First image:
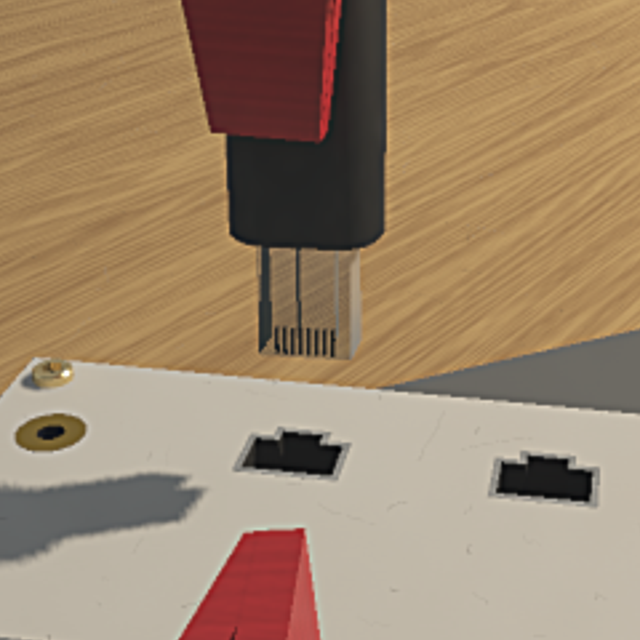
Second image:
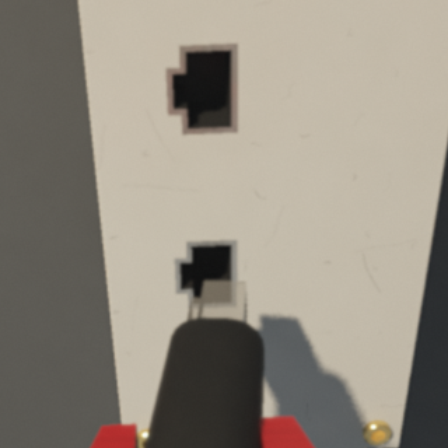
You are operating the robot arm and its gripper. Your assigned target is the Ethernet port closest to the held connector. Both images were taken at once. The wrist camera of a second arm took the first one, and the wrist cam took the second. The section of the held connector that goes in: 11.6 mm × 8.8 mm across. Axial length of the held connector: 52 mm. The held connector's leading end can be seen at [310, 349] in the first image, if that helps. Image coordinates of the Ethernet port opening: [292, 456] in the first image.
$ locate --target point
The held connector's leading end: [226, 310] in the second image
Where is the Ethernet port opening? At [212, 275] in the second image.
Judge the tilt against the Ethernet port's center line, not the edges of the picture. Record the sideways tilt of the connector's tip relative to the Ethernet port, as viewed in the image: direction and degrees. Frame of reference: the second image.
Right, 8°

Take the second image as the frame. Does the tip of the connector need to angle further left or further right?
Further left

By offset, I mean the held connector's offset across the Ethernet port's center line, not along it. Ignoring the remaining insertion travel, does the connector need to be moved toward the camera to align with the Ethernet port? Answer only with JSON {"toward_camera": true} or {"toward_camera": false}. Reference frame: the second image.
{"toward_camera": false}

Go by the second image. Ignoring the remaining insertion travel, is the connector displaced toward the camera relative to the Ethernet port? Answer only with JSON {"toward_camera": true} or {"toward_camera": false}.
{"toward_camera": true}

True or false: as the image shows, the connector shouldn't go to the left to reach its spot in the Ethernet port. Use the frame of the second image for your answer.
False

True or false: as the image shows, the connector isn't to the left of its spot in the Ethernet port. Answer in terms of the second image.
True

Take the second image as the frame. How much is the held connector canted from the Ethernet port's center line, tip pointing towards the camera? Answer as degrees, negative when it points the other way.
1
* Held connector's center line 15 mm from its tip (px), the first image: [308, 234]
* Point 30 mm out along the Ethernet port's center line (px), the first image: [285, 253]
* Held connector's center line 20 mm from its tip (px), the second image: [214, 390]
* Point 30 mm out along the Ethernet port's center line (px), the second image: [222, 373]
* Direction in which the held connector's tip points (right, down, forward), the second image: [0.13, -0.55, 0.82]
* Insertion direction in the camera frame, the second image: [-0.02, -0.53, 0.85]
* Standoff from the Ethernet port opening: 17.6 mm
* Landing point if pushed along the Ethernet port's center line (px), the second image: [219, 259]
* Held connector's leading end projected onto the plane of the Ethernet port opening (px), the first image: [314, 465]
